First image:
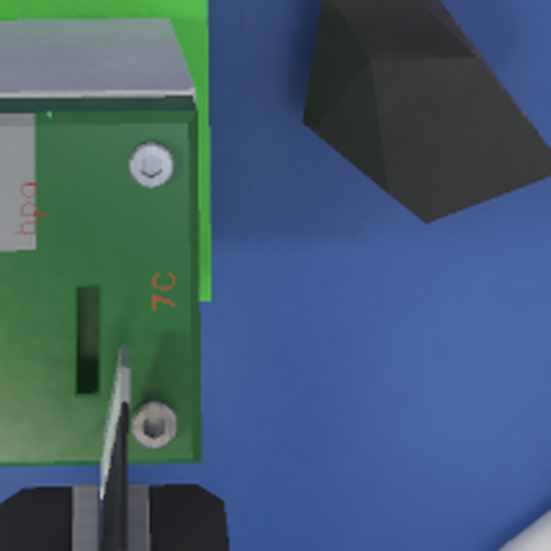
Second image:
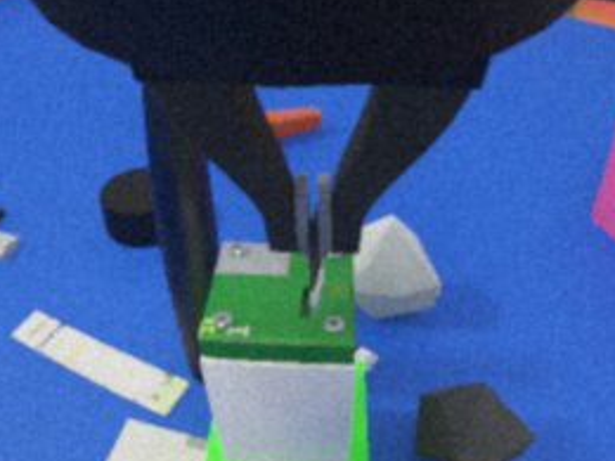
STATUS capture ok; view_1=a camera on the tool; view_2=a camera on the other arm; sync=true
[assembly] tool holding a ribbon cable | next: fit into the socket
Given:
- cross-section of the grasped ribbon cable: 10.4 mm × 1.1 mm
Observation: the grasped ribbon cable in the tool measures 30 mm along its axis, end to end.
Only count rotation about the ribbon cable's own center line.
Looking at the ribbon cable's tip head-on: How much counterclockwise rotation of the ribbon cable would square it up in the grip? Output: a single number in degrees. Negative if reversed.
-11
